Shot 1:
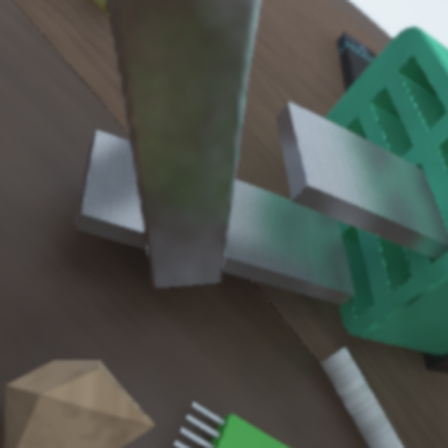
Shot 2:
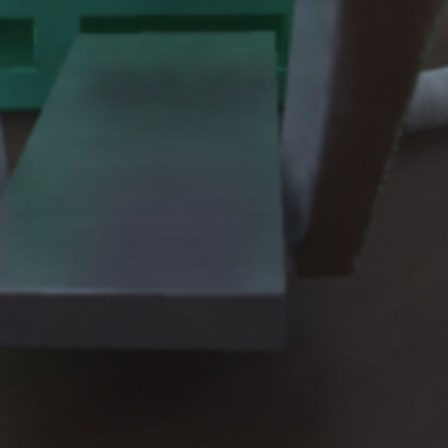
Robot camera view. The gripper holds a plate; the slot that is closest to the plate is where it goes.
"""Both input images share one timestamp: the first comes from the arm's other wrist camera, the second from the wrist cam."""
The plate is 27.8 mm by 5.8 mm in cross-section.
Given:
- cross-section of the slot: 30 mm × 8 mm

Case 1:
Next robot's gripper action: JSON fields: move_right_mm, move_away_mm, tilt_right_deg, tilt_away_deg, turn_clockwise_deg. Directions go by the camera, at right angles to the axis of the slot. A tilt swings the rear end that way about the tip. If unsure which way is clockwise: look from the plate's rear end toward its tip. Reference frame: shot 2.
{"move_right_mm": 0.7, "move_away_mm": 0.5, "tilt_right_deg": 0, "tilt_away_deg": 0, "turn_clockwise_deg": 0}
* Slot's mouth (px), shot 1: (355,268)
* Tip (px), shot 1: (340,259)
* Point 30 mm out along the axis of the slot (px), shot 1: (276,241)
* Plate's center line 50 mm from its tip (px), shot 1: (190,210)
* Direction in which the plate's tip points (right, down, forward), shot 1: [0.90, 0.28, 0.34]
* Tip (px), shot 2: (176,52)
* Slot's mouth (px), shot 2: (182,42)
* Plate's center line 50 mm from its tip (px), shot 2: (147,191)
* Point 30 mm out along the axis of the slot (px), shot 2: (169,111)
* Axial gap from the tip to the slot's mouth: 6.8 mm
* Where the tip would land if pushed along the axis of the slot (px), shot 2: (178,38)
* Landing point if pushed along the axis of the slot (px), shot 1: (356,265)
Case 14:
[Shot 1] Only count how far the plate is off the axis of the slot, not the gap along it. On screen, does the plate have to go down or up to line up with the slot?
Down
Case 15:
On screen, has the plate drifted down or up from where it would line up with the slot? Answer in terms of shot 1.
Up
